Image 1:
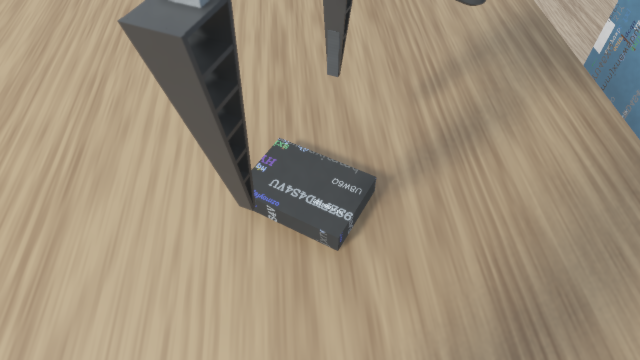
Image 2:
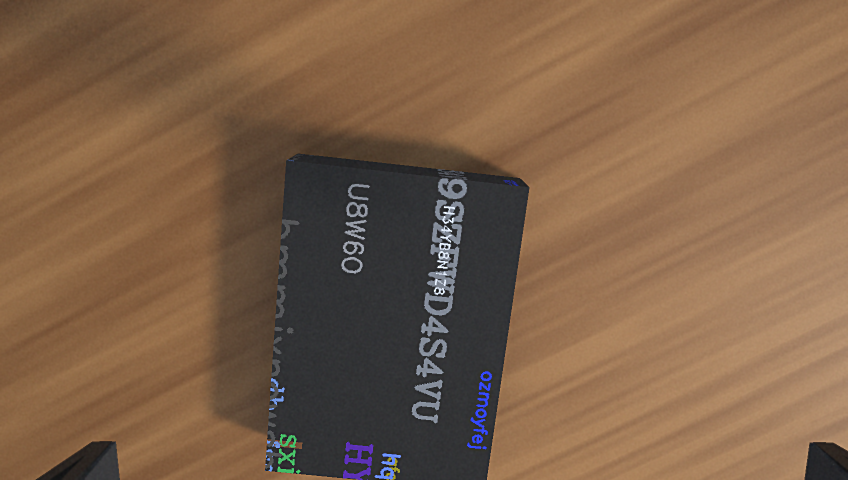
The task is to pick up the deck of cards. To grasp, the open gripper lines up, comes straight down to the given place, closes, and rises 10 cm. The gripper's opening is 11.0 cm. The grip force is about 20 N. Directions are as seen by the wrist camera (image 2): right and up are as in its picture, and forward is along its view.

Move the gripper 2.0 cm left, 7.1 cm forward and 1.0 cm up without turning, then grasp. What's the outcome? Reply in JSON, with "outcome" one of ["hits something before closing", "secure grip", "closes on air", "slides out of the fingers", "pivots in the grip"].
{"outcome": "secure grip"}
